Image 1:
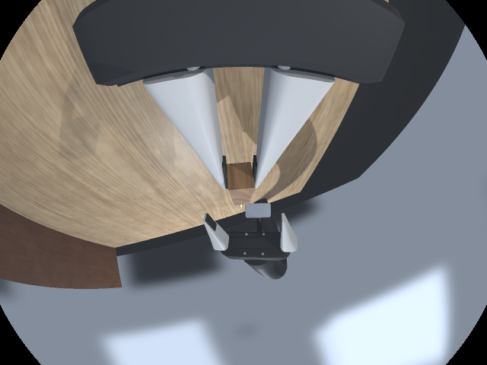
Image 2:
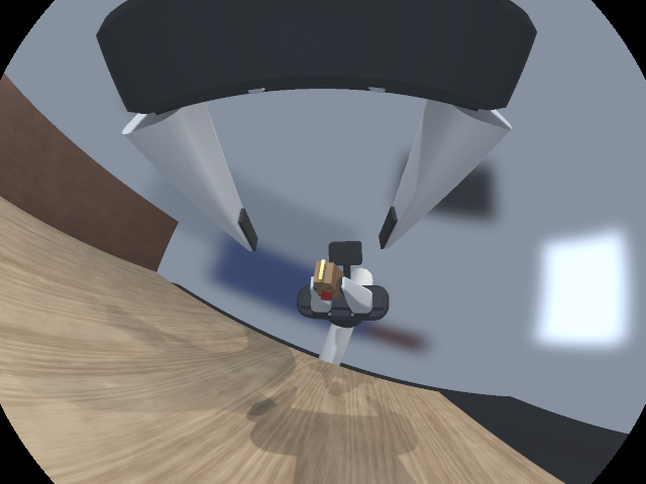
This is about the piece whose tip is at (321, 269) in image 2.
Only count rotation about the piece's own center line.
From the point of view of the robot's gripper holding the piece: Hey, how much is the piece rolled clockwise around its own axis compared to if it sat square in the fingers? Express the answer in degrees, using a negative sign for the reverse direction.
-5.3
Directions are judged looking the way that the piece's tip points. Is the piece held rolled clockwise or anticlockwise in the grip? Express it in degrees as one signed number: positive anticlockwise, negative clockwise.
5.3
